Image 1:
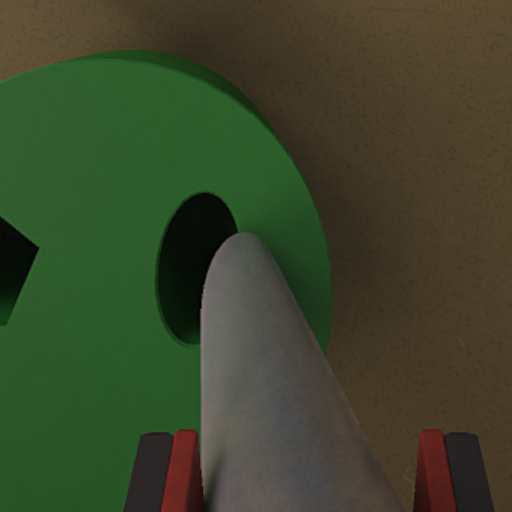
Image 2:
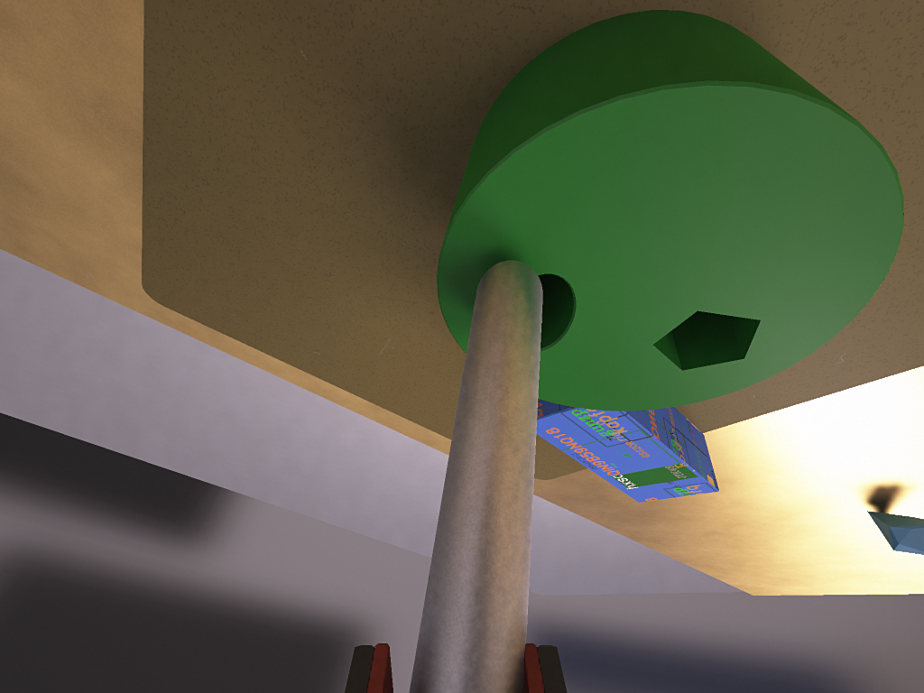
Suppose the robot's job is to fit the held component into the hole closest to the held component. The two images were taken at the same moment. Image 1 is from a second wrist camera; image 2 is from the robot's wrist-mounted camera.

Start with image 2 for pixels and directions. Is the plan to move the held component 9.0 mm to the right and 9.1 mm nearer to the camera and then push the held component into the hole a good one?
No. That move goes the wrong way. Swing the held component's back end 7.6° nearer to the camera, pivoting on its leading end. Turn it 3.1° clockwise, as seen from its back end. Shift the held component 9.0 mm to the right and 9.1 mm further from the camera. Then guide it straight in.
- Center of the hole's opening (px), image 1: (199, 268)
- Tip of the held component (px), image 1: (242, 310)
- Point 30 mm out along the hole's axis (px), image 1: (199, 327)
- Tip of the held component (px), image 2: (508, 301)
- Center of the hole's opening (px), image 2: (538, 317)
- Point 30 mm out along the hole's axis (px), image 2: (536, 402)
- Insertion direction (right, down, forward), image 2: [0.16, -0.75, 0.64]
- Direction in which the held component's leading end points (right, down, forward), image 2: [0.16, -0.83, 0.54]
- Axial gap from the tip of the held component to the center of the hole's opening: 3.4 mm
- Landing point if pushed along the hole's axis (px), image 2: (509, 293)
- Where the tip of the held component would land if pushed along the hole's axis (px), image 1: (241, 304)
